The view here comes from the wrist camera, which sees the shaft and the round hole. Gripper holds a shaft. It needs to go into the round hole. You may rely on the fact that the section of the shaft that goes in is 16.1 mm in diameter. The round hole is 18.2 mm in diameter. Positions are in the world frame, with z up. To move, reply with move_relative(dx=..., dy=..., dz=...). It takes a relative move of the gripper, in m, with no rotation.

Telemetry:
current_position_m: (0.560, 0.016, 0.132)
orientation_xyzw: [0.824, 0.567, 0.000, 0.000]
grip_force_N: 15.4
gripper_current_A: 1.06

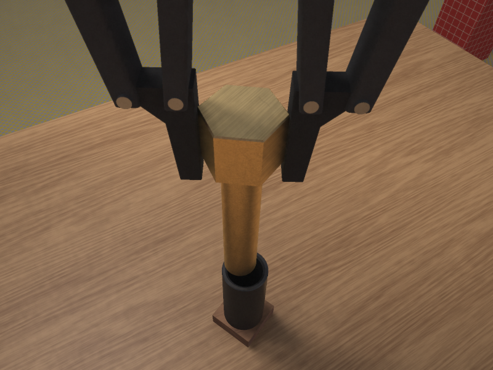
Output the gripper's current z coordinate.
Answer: 0.132 m
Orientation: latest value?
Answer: [0.824, 0.567, 0.000, 0.000]
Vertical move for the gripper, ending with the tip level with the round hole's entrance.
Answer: move_relative(dx=0.000, dy=0.000, dz=-0.003)
